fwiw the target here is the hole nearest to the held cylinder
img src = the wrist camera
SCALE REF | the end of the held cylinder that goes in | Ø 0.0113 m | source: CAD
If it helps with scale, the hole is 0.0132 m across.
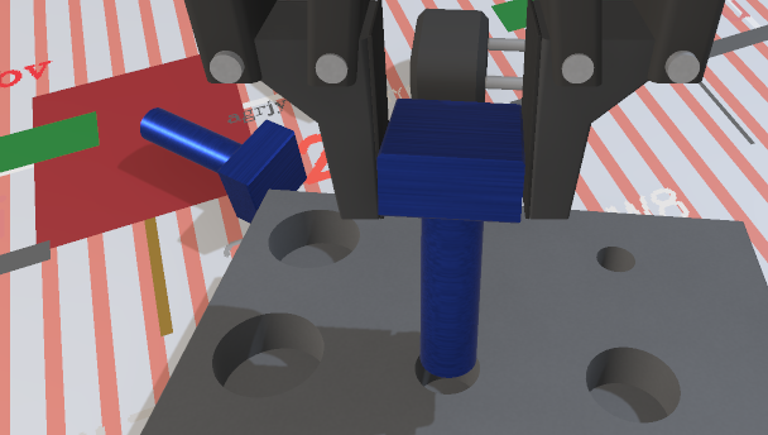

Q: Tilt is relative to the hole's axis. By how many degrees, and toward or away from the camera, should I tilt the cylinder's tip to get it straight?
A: 6 degrees, away from the camera.
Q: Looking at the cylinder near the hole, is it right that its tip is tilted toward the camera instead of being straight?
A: Yes
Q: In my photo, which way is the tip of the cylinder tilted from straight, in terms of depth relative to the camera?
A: Toward the camera
